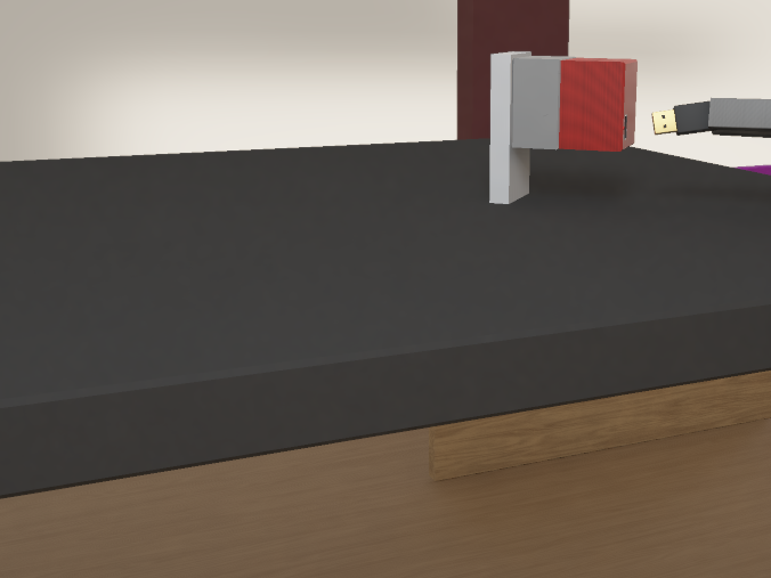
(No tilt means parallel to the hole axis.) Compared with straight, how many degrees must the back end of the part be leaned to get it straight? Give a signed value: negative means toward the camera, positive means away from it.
-18°
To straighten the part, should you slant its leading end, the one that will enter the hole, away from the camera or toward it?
away
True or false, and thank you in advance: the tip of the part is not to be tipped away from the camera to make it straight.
False
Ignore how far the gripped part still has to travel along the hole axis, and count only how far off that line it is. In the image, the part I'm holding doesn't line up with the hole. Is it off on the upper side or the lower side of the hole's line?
upper
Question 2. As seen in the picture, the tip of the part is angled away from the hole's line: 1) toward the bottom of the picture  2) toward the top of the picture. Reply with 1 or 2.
1
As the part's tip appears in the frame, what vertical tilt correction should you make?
Tip tilted up
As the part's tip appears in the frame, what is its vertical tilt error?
Tip tilted down
